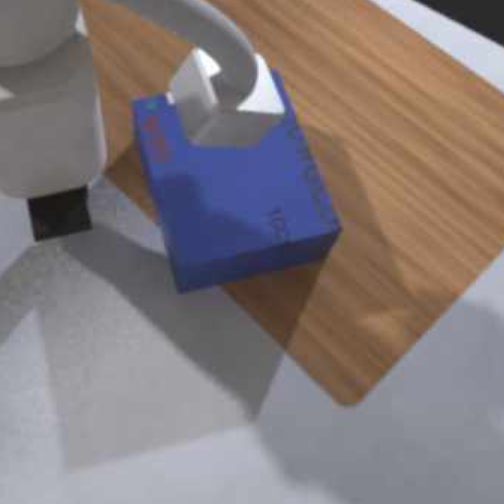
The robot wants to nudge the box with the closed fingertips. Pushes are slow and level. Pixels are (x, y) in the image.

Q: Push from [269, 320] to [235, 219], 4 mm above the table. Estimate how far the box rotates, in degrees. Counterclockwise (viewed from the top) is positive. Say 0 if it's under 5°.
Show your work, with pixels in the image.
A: In the image, it goes mostly up.
The center of mass is at [228, 179]. Projected to the push's height, it's at [226, 192].
The push's line passes through the center of mass.
Pushing up, through the center of mass, slides it with almost no turn.
Answer: 0
